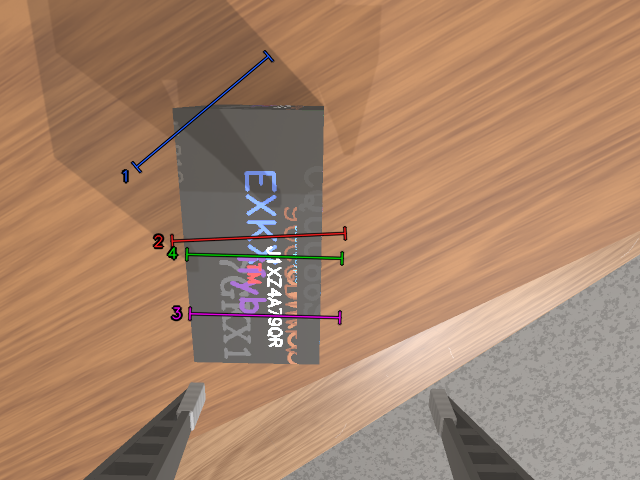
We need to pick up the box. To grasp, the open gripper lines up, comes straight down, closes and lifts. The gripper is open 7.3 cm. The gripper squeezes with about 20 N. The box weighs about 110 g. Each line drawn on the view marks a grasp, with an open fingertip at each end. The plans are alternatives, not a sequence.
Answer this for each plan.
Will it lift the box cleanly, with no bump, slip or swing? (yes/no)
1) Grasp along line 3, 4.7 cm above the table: yes
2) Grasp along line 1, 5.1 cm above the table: no
